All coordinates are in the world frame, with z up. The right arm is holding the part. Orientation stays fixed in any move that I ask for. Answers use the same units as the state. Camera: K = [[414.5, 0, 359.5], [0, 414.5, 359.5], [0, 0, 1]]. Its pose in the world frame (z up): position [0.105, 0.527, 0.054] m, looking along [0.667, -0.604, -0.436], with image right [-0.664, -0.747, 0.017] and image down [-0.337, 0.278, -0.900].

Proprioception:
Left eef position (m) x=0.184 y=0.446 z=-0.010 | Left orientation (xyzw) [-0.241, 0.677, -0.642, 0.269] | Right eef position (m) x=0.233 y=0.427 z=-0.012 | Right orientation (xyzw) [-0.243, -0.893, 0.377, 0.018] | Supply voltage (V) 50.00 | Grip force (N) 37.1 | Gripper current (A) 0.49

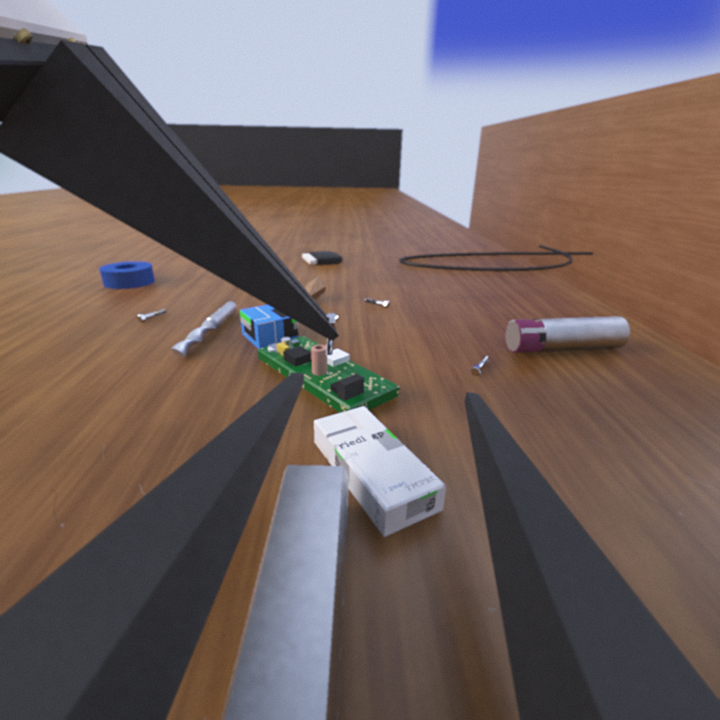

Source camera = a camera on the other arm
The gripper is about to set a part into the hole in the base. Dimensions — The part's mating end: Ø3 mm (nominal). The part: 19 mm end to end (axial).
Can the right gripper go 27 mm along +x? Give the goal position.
x=0.260 y=0.427 z=-0.012
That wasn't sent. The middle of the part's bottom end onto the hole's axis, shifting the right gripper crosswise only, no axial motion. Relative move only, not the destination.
x=0.011 y=-0.003 z=0.000
